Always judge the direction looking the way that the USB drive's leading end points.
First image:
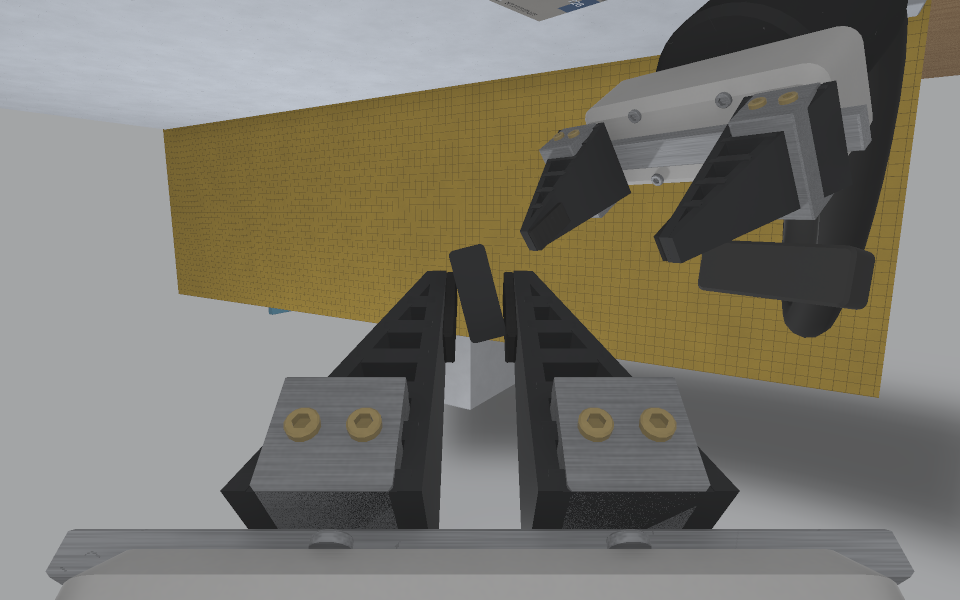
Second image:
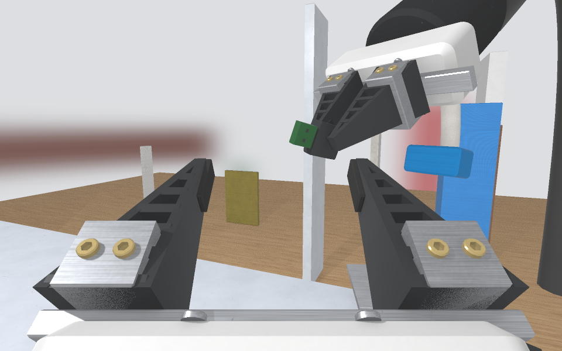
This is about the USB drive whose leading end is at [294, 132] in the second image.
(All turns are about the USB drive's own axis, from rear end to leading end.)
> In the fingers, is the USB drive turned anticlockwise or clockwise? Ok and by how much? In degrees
14 degrees anticlockwise

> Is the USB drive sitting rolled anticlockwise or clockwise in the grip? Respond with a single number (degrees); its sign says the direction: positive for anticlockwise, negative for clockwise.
+14
